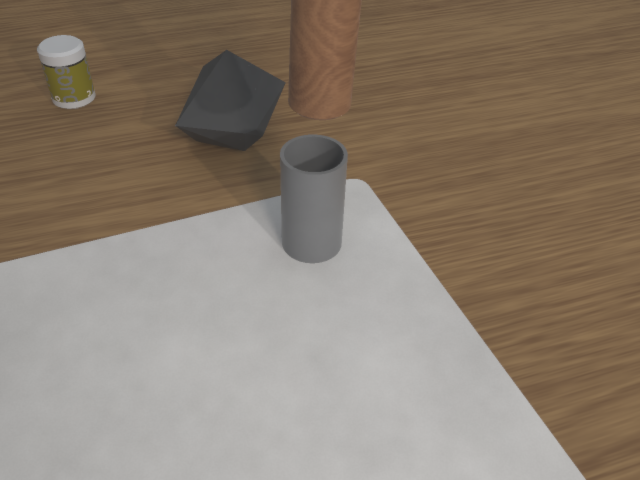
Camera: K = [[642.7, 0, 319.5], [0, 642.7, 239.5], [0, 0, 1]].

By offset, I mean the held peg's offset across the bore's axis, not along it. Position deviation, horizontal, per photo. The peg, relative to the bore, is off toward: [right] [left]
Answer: Right
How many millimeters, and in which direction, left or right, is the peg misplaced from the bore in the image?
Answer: 2.2 mm, right
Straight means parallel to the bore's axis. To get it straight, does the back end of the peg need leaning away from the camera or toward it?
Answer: Toward the camera
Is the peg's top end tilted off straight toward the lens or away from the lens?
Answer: Away from the lens, 2 degrees.
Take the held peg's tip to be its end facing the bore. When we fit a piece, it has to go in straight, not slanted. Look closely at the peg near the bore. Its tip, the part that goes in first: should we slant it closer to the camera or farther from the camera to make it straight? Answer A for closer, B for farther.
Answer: B
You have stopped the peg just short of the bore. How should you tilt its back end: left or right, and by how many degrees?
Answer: Left, 2°
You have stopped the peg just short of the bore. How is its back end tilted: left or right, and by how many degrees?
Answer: Right, 2°
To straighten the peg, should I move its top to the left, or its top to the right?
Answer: Top to the left
